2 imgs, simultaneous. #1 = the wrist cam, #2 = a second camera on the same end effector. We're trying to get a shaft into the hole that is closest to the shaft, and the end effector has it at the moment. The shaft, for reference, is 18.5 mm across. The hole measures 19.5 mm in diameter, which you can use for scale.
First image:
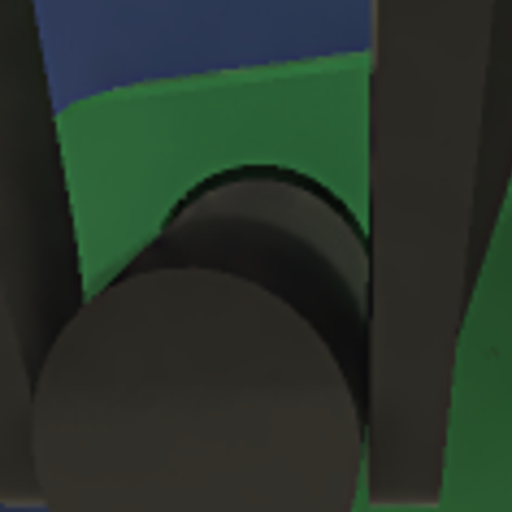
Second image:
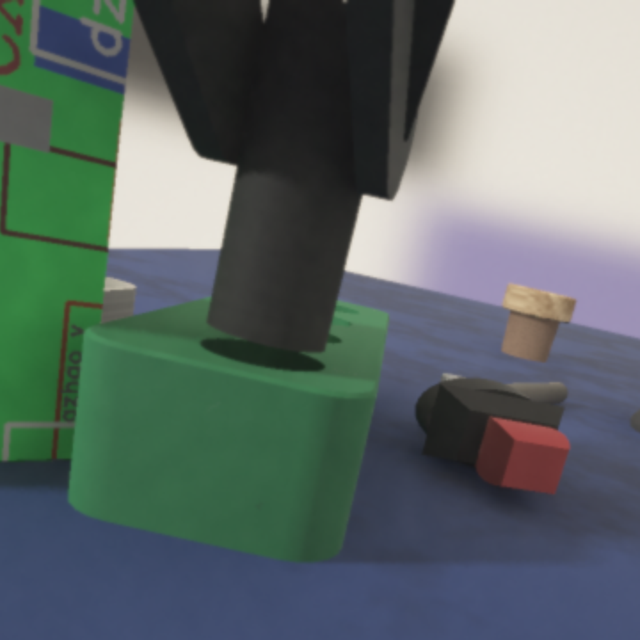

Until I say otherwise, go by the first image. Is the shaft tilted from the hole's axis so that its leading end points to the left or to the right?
Right
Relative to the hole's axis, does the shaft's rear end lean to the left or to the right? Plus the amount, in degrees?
Left, 2 degrees
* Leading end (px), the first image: (262, 314)
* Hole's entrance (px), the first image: (263, 305)
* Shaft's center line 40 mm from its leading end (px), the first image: (204, 436)
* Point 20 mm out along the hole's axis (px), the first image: (249, 348)
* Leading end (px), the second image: (266, 335)
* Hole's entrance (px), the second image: (263, 354)
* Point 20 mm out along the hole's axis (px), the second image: (287, 221)
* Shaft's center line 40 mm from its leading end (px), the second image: (329, 52)
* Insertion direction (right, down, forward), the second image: [-0.22, 0.93, 0.28]
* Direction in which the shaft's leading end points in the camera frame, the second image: [-0.26, 0.93, 0.27]
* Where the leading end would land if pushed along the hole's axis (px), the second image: (263, 353)
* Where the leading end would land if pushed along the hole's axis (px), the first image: (264, 309)
